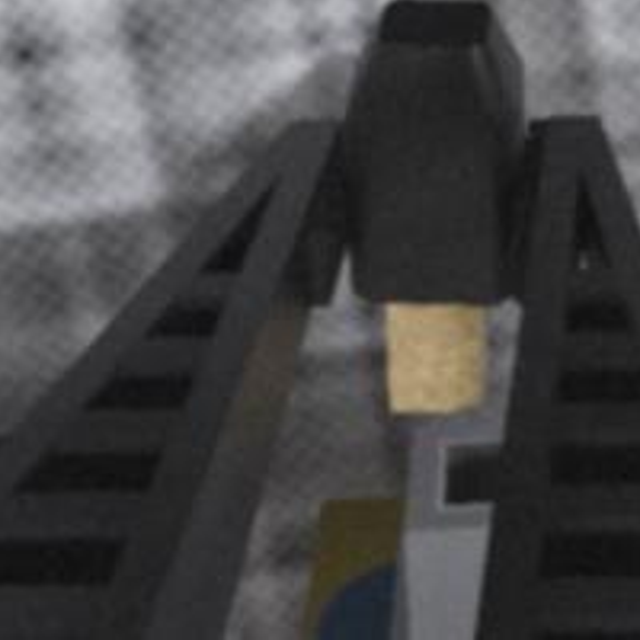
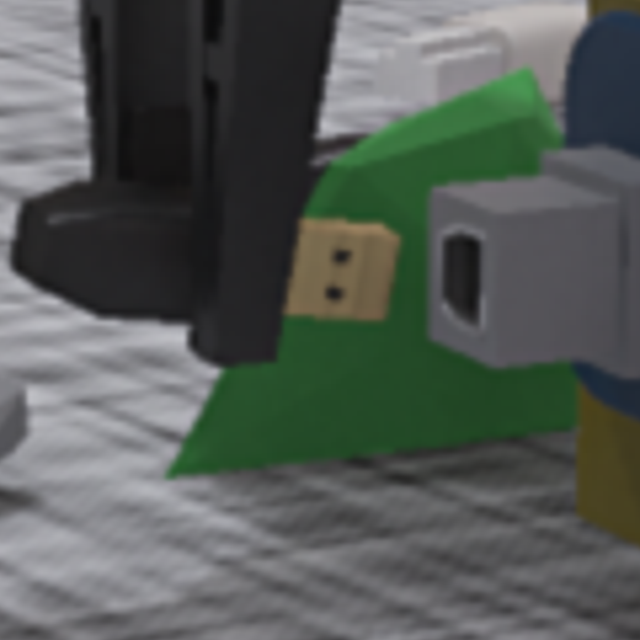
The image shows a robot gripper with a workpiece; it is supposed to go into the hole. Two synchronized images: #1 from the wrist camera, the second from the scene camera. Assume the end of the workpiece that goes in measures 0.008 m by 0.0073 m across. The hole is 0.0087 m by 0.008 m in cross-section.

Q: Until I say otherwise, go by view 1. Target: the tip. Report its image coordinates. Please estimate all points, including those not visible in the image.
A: (440, 380)
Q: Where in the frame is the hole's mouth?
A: (491, 472)
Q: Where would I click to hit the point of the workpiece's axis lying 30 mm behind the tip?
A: (436, 76)
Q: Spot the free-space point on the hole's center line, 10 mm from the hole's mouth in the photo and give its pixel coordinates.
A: (487, 370)
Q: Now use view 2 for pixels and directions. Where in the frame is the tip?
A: (378, 269)
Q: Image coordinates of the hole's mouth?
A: (462, 276)
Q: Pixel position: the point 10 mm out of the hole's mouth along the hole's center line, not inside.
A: (368, 286)
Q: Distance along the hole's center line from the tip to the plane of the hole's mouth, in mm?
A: 10.9 mm
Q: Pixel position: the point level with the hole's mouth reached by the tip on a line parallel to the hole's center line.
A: (481, 258)
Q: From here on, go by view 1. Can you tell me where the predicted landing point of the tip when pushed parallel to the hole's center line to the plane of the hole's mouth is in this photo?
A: (445, 492)
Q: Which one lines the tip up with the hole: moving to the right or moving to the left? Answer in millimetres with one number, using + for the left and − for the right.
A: -4.0
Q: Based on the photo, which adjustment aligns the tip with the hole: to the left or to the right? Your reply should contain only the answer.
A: Right
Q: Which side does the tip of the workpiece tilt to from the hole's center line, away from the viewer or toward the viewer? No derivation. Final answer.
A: Away
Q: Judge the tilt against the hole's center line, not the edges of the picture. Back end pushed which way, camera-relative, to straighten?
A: Away from the camera.
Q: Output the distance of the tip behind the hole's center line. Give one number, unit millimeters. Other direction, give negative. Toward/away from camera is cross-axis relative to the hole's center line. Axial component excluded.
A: -2.3
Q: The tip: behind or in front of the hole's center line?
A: In front
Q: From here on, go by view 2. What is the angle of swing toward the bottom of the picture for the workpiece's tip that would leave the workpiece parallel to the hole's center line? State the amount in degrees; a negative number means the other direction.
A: -9
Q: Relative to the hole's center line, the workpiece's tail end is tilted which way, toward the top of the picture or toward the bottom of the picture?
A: Up
